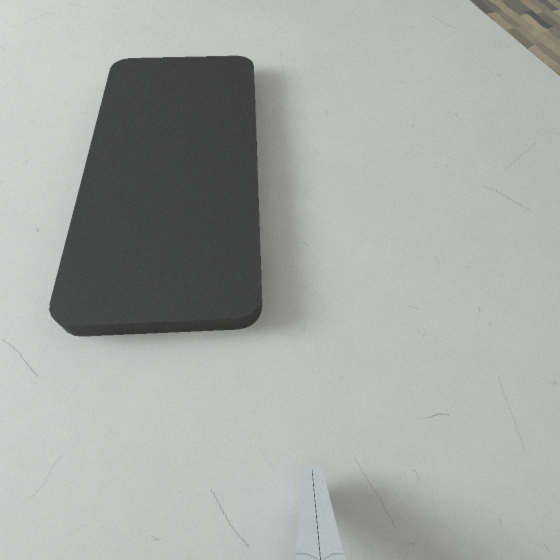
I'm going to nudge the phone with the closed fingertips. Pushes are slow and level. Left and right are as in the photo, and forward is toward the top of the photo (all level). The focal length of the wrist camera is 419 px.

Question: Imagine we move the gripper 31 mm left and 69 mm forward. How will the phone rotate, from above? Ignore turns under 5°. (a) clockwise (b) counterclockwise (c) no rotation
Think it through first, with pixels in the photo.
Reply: The push goes from (310, 479) to (220, 275).
In the photo, it goes mostly up.
The center of mass is at (174, 168).
The push's line passes through the center of mass.
Pushing up, through the center of mass, slides it with almost no turn.
Answer: c
